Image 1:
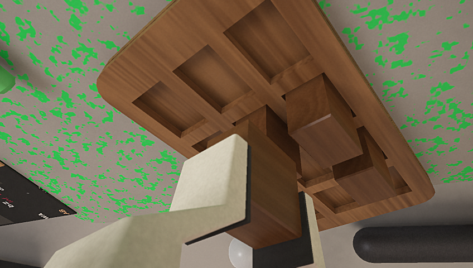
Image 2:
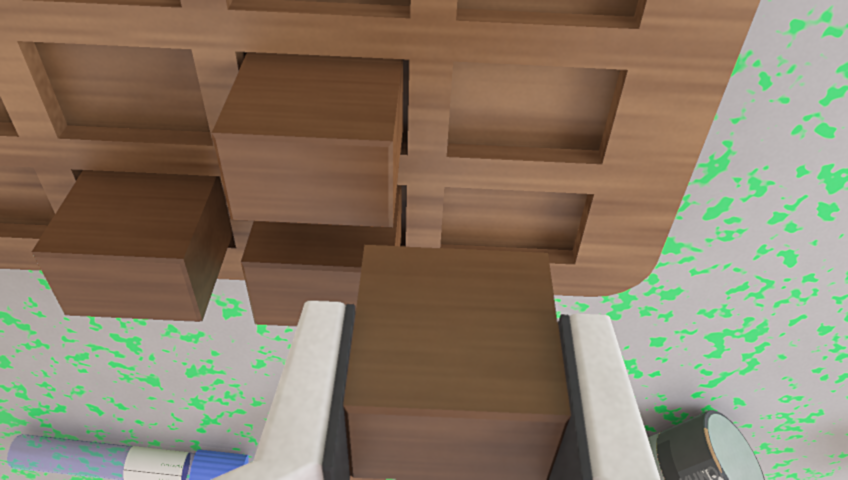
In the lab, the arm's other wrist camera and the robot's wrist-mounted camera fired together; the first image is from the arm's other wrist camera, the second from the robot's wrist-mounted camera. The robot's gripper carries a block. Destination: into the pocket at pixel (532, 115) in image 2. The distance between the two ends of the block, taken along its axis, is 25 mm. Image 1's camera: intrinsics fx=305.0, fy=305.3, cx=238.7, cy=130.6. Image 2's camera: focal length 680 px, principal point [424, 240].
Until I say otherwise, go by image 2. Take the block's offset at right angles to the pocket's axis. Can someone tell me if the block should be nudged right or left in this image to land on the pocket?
It should be nudged right.

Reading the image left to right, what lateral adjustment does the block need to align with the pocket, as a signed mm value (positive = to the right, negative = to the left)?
+13.4 mm

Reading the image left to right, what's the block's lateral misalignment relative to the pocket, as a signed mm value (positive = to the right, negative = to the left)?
-13.4 mm

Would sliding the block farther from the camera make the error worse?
Yes
